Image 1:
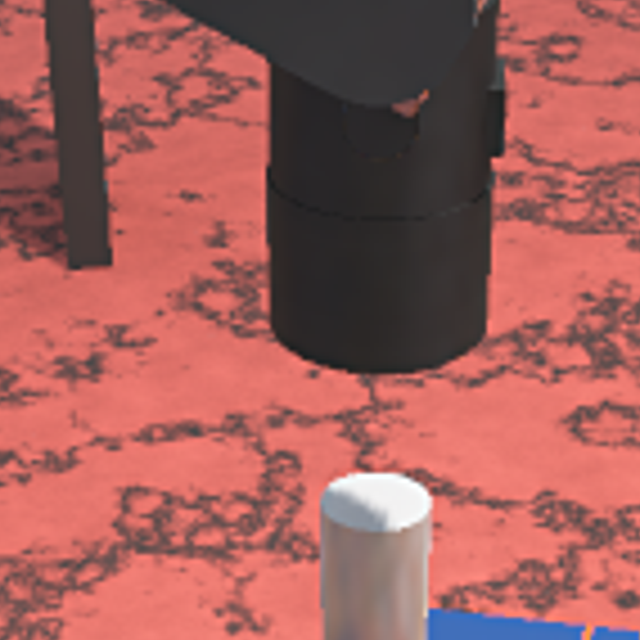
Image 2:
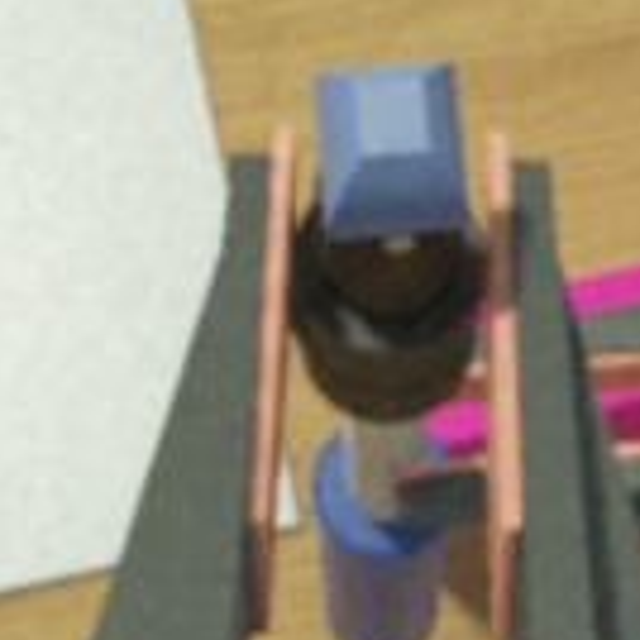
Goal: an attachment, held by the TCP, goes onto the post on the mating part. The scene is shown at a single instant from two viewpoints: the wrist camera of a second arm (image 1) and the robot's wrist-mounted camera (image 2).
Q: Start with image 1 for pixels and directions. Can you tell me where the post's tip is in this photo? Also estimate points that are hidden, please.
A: (375, 501)
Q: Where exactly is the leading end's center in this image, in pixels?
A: (378, 325)
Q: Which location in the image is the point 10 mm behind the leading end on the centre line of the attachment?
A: (380, 159)
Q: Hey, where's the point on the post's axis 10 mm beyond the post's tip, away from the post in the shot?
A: (377, 354)
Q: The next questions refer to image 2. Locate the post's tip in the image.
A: (386, 381)
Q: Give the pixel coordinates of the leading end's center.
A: (387, 339)
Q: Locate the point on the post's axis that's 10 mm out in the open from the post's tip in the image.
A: (387, 346)
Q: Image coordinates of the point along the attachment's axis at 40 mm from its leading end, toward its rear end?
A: (391, 140)
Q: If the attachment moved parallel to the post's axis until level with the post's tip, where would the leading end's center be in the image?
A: (386, 381)
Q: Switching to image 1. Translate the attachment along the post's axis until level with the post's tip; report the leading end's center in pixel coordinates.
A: (375, 501)
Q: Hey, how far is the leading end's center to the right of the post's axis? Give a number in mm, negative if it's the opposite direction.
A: 0
